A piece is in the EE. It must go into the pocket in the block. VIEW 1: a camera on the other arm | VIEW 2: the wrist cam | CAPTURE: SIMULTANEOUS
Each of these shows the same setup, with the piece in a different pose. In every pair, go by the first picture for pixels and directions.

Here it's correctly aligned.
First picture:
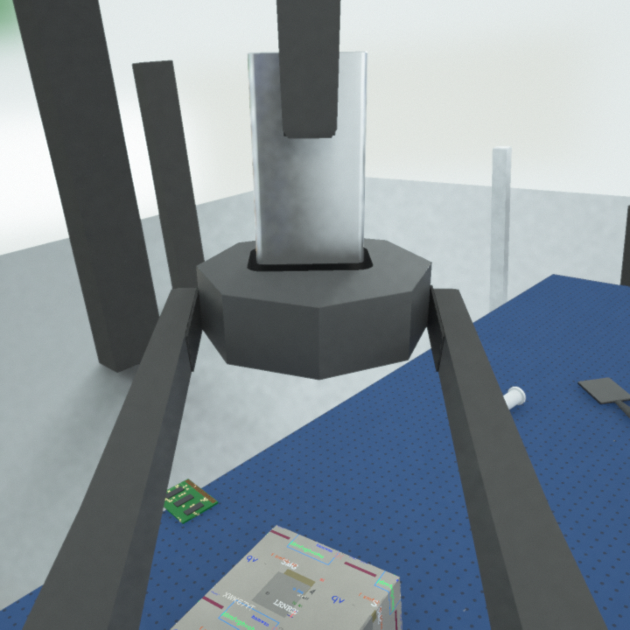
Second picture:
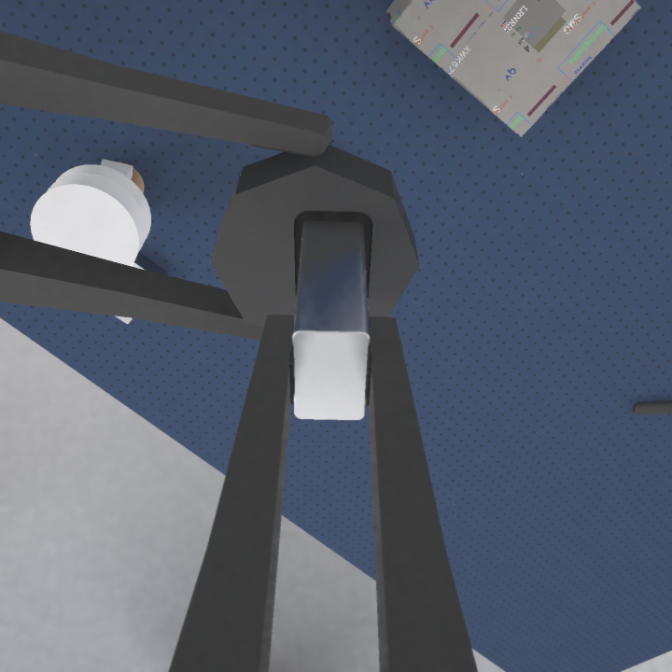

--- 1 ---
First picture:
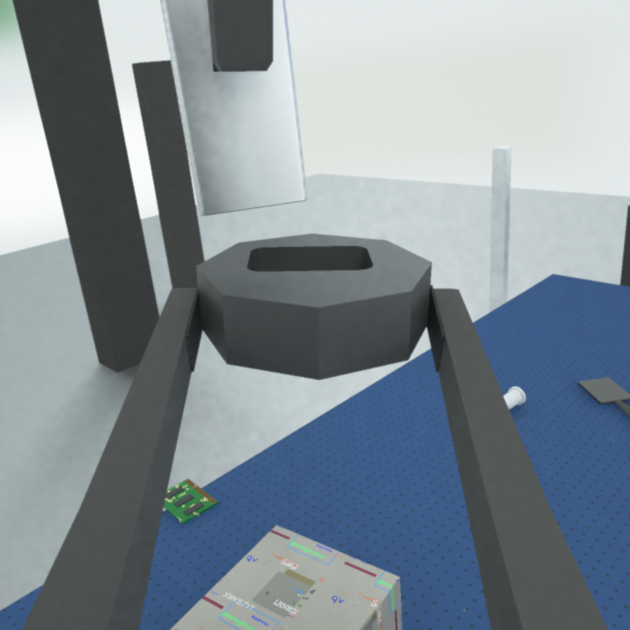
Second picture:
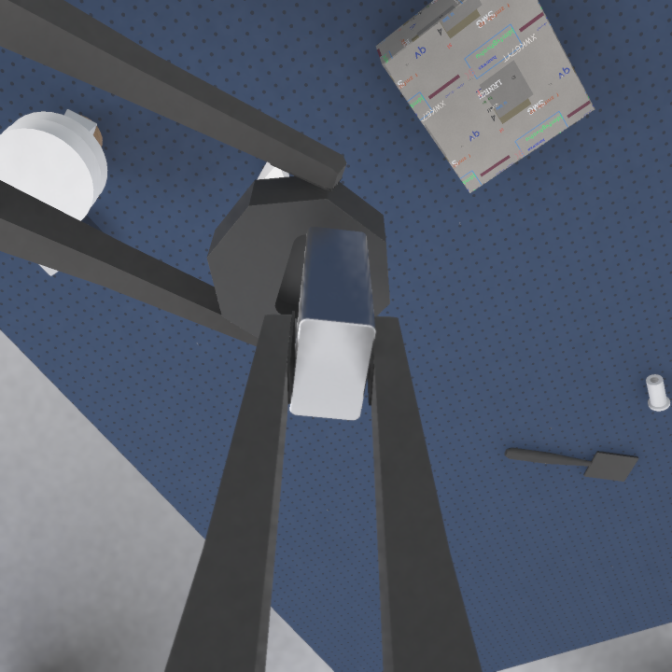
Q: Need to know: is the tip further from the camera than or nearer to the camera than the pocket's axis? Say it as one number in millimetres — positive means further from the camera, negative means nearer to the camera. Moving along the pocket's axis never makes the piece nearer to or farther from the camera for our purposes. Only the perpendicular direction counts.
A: +1.1
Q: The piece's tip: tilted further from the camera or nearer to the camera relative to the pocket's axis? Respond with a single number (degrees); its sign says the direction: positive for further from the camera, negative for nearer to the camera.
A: +1
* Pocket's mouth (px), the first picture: x=309, y=257
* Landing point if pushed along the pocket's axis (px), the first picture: x=254, y=258
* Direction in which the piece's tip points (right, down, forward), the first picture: [0.10, 0.91, 0.40]

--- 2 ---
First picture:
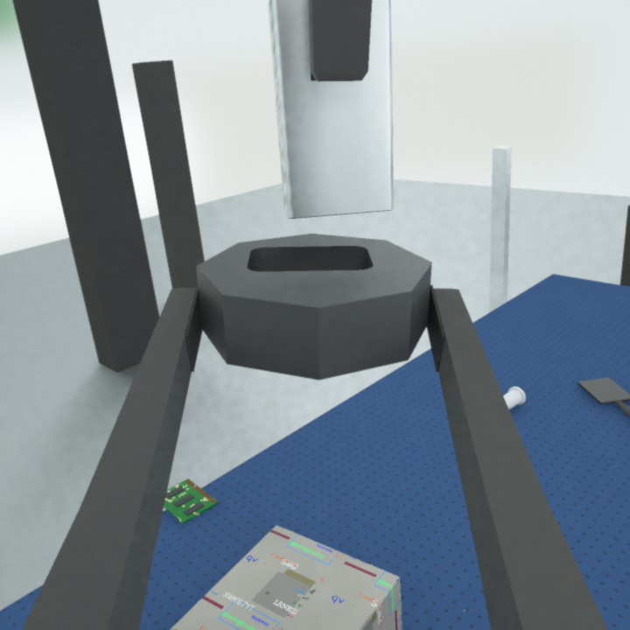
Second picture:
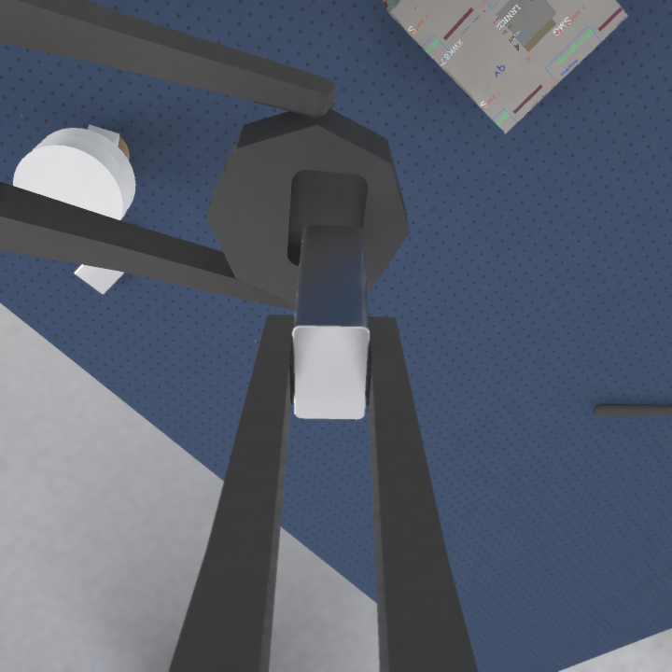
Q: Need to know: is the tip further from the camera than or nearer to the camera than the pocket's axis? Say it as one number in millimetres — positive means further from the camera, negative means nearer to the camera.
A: +2.7
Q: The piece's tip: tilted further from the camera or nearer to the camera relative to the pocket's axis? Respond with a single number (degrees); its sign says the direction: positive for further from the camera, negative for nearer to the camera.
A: 0
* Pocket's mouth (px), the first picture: x=309, y=257
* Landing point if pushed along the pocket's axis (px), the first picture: x=336, y=254
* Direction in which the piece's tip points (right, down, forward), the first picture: [0.06, 0.92, 0.38]

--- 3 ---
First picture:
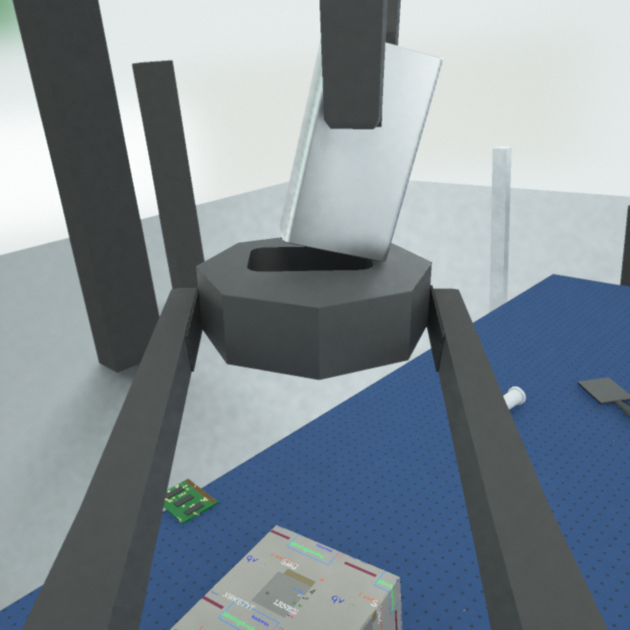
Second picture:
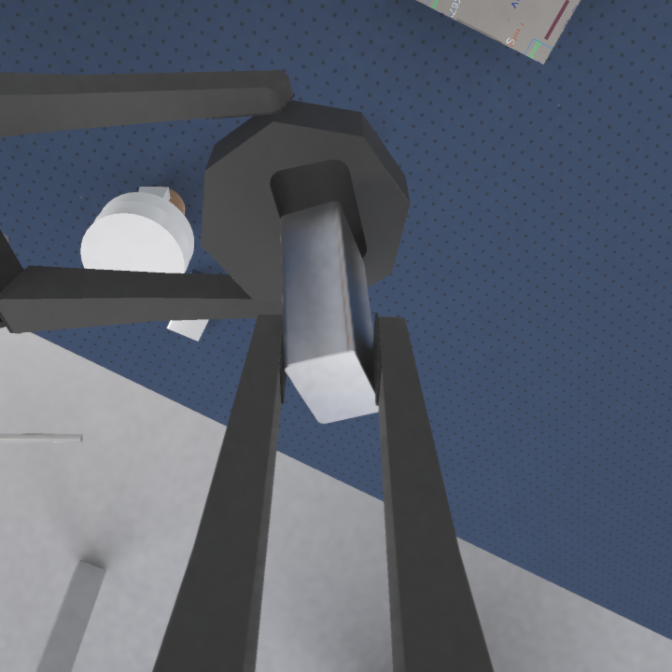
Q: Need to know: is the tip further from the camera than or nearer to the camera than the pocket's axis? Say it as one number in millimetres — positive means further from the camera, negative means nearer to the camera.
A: 0.0
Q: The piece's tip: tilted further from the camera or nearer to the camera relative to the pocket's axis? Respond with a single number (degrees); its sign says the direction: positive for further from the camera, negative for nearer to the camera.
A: -2
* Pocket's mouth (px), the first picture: x=309, y=257
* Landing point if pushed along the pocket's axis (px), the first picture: x=331, y=257
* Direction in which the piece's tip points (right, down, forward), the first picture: [-0.23, 0.91, 0.34]

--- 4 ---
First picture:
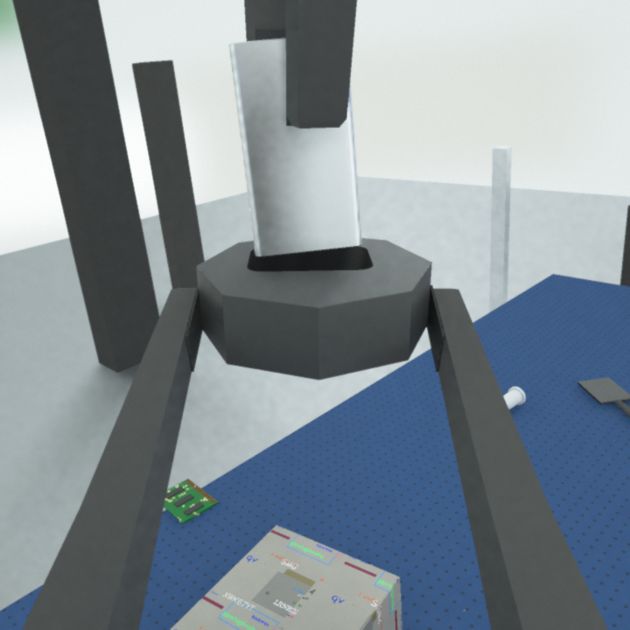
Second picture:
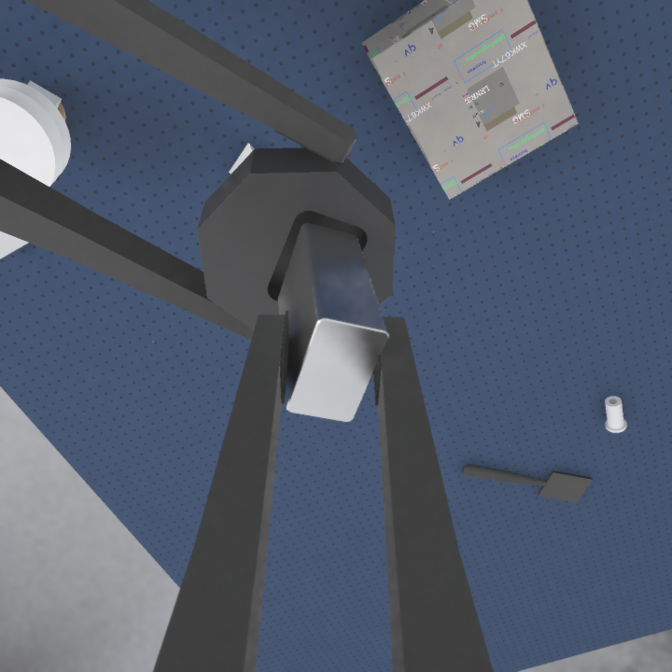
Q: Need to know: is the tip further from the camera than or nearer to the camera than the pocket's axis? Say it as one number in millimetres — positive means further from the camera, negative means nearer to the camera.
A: 0.0
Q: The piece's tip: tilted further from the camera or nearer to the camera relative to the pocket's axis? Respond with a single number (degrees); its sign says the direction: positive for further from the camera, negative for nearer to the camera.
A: -3
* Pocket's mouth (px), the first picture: x=309, y=257
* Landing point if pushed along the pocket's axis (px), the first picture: x=307, y=257
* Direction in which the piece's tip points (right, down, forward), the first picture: [0.09, 0.94, 0.32]
